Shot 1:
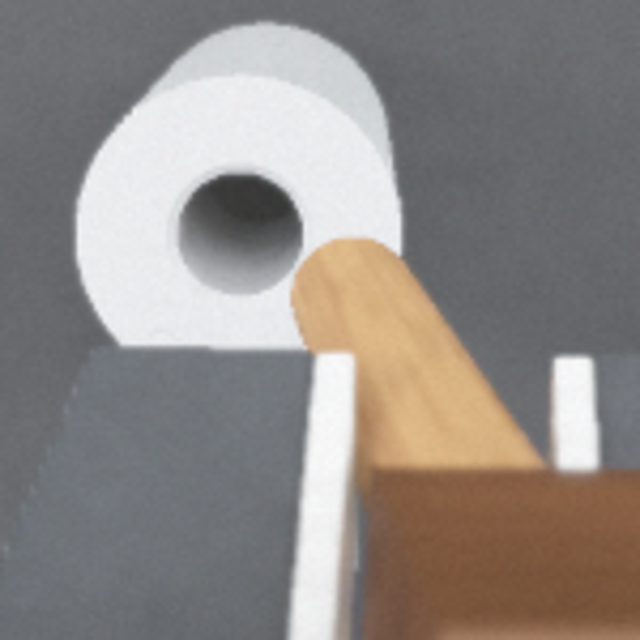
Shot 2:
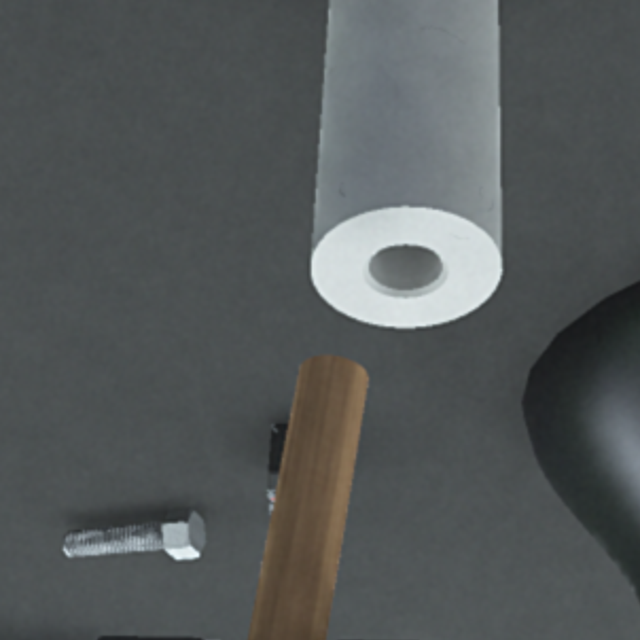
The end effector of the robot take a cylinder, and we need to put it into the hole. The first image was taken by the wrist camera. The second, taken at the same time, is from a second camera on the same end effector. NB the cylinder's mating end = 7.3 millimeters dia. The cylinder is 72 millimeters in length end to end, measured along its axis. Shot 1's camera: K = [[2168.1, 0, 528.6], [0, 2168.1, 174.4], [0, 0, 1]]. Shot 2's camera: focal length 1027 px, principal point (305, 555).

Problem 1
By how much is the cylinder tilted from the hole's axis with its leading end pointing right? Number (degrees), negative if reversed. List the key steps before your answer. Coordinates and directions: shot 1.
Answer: Leading end at (352, 296)
50 mm back along its center line: (494, 569)
If it were straight, that would be at (354, 568)
The difference has a component of 140.4 px right
At about 27.76 px/mm, that's 140.4 / 27.76 = 5.1 mm
Its back end leans asin(5.1 / 50) = 6° that way, so its leading end points left
=> -6

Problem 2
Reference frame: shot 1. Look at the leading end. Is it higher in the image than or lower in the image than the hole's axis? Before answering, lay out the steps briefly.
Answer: Leading end at (352, 296), hole at (239, 236)
Gap along the axis ≈ 14.5 mm
Pushed straight in, it lands at (352, 253)
Its miss has a component of 19.2 px down in the image
Scale that way ≈ 15.15 px/mm
Offset = 19.2 / 15.15 = 1.3 mm
=> lower

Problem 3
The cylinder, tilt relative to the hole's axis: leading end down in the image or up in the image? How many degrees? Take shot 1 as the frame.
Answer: 0°

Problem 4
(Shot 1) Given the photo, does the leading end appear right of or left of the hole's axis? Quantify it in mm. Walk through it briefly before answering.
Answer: Leading end at (352, 296), hole at (239, 236)
Gap along the axis ≈ 14.5 mm
Pushed straight in, it lands at (352, 253)
Its miss has a component of 112.0 px right
Scale that way ≈ 15.45 px/mm
Offset = 112.0 / 15.45 = 7.2 mm
=> right, 7.2 mm

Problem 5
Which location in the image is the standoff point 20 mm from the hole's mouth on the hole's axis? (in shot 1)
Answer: (221, 296)

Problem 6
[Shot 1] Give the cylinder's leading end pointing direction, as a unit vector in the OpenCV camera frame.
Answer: [-0.18, -0.14, 0.97]

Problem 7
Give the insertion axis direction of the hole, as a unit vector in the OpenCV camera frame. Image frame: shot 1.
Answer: [-0.08, -0.14, 0.99]

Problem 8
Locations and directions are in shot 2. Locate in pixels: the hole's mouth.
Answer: (405, 272)

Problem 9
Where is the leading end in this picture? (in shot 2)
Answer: (333, 375)

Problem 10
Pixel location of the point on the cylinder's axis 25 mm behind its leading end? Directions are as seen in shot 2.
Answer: (294, 598)

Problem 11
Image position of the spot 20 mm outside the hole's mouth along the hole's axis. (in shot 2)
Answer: (400, 431)

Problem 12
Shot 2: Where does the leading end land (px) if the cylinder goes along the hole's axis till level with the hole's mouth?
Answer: (340, 261)
